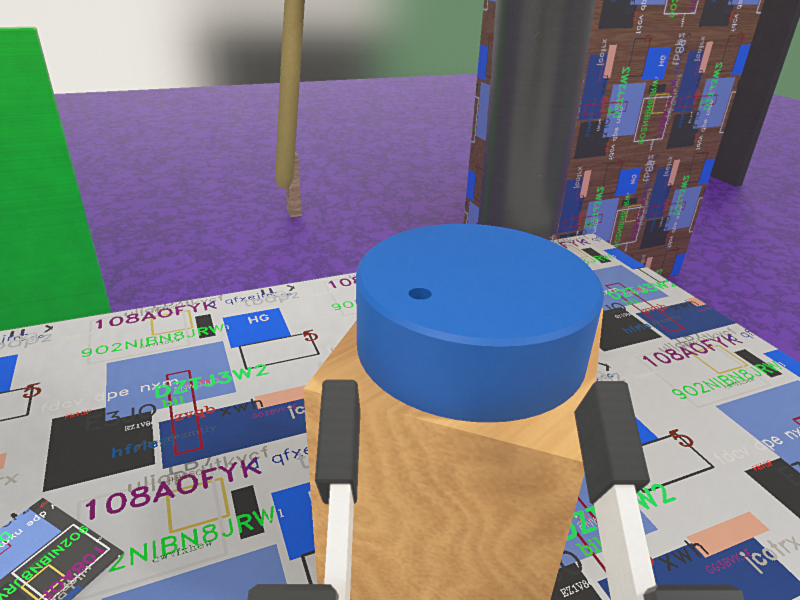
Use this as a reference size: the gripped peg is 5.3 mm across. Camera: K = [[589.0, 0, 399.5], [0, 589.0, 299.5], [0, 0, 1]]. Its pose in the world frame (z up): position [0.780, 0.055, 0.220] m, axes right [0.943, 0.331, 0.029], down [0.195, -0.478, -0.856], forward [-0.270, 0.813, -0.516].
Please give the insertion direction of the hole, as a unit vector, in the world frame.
[0.00, 0.00, -1.00]

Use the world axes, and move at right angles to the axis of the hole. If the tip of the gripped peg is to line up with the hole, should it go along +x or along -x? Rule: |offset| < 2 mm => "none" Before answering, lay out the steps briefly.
Move right ≈ 39.6 mm, along [0.92, 0.40, 0.00]
Move to the far side ≈ -11.3 mm, along [-0.40, 0.92, 0.00]
x: 39.6 × 0.92 + -11.3 × -0.4 = 41.0 mm
Final answer: +x

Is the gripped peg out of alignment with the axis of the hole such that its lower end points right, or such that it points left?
Left

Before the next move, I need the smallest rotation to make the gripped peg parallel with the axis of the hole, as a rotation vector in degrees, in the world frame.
[15, 0, 0]

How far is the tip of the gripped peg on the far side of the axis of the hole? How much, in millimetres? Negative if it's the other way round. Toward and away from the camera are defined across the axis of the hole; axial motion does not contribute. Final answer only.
11.3

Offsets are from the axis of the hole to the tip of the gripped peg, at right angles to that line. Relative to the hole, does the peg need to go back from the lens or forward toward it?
Forward toward the lens, 11.3 mm.

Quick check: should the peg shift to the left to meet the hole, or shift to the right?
It should shift to the right.

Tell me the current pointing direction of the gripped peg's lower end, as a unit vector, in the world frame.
[0.00, -0.26, -0.97]

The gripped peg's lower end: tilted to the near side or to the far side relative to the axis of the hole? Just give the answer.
Near side

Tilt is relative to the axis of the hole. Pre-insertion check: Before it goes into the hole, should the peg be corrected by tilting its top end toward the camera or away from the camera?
Its top end should be tilted 14° toward the camera.

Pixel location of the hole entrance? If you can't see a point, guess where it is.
(420, 293)

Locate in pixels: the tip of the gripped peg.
(283, 187)

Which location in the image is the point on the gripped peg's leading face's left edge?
(277, 187)

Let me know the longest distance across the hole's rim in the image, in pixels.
23

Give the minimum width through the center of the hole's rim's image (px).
12

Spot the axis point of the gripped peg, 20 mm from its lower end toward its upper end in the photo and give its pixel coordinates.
(287, 115)

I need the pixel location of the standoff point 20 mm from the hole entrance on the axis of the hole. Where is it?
(423, 232)

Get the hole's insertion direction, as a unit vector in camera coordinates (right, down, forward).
[-0.03, 0.86, 0.52]

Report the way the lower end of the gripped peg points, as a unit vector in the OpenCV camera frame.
[-0.12, 0.95, 0.29]

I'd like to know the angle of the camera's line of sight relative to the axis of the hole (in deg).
60

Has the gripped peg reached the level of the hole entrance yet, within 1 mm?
No

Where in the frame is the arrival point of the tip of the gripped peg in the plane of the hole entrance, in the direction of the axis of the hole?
(290, 276)
